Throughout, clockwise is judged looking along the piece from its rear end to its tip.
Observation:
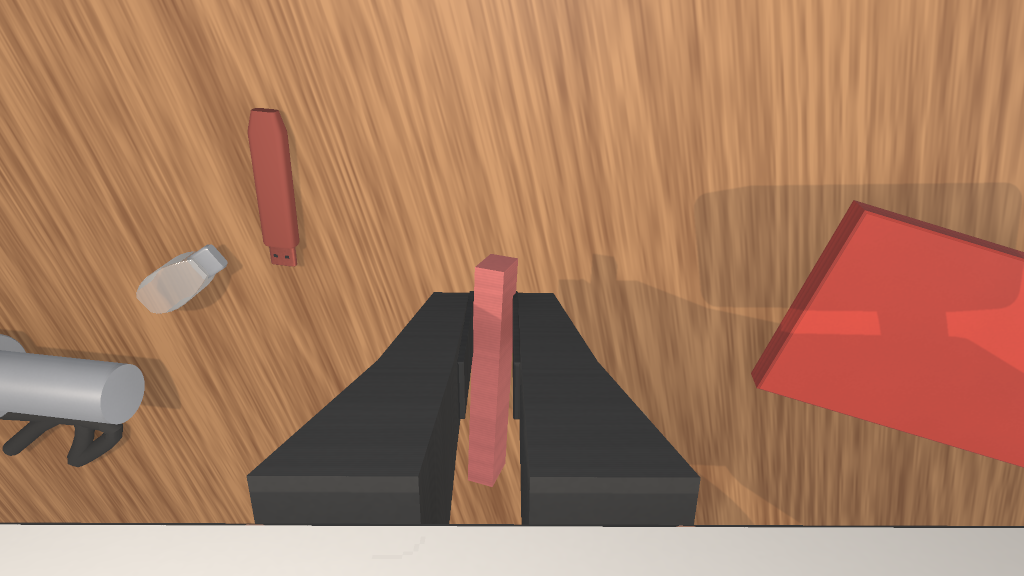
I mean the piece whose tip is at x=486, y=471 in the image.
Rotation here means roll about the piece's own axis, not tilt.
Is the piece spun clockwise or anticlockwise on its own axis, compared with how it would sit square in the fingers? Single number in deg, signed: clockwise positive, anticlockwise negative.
19
